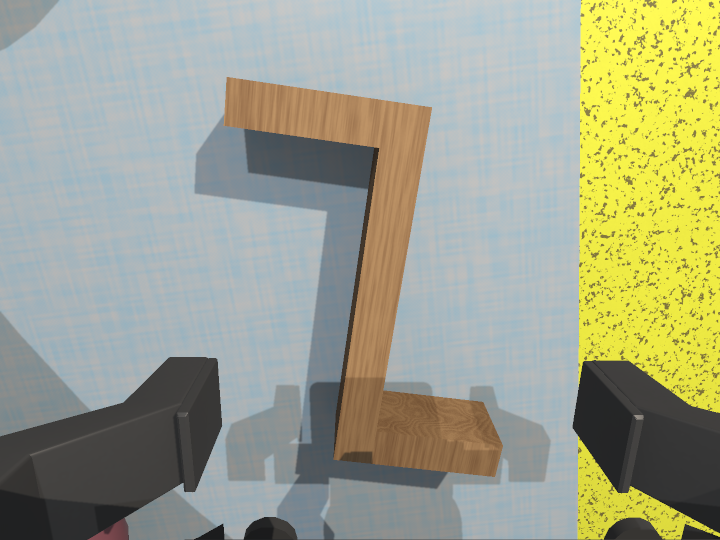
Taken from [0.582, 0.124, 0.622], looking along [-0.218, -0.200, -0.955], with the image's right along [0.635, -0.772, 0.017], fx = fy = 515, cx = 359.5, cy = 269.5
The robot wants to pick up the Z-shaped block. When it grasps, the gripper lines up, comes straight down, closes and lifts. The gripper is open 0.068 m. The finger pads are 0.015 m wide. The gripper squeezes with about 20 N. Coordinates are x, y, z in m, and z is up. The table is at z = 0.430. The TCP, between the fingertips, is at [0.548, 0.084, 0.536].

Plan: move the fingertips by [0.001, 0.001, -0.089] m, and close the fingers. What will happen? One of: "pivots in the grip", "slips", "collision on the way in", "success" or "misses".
success

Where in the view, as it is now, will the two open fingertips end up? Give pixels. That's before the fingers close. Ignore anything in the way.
[281, 257] and [472, 259]

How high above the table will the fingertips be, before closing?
0.016 m

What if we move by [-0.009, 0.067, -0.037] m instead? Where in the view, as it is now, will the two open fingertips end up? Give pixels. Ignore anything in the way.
[0, 178] and [289, 183]

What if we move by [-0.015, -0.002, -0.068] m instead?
[249, 315] and [459, 317]

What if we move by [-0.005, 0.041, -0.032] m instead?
[94, 238] and [384, 241]
